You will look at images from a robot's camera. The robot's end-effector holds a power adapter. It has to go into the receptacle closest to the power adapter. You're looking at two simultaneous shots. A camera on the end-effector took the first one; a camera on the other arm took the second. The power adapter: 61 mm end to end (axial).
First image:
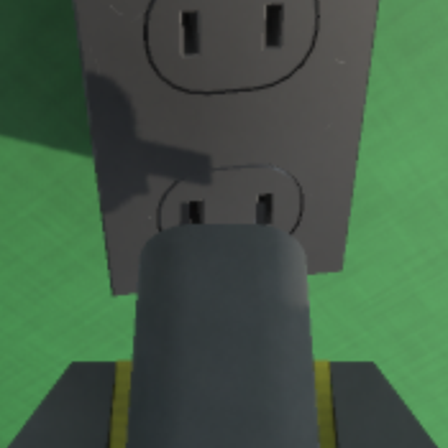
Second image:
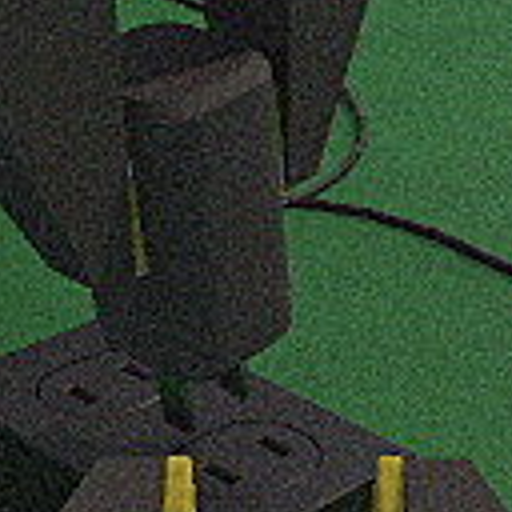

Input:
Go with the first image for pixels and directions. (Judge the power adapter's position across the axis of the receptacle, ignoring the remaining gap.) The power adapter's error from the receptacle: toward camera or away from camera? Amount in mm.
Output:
Toward camera, 7 mm.
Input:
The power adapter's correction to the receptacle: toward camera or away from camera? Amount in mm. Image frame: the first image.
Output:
Away from camera, 7 mm.
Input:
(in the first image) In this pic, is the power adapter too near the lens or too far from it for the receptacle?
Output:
Too near
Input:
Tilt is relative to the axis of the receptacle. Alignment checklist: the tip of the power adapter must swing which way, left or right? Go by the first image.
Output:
left
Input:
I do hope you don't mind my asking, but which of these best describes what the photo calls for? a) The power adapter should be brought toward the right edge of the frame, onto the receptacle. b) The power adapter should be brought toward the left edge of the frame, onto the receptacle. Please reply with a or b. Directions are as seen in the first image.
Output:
a
